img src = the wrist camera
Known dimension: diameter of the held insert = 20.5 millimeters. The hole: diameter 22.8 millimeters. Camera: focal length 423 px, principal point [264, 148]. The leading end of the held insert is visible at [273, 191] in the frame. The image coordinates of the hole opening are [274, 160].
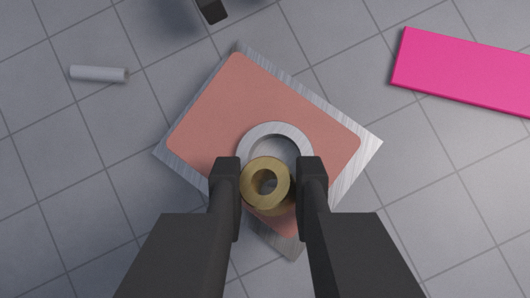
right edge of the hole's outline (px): [301, 160]
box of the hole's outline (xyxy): [247, 133, 301, 187]
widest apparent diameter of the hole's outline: 54 px
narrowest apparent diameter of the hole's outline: 54 px
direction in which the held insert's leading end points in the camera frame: [0.21, 0.30, 0.93]

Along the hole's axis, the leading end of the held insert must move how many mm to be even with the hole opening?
Can't tell exactly when looking along the axis: probably 0 to 17 mm. A side view would settle it.
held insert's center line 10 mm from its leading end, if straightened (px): [271, 191]
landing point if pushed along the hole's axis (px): [273, 191]

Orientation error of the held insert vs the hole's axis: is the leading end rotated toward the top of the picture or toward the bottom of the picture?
down

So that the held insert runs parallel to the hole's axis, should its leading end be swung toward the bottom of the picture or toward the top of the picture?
up

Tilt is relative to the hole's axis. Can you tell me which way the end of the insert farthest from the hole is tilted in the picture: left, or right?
Left

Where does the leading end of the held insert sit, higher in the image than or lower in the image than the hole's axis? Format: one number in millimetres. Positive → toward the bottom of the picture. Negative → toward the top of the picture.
13.0

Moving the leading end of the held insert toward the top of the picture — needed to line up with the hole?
yes
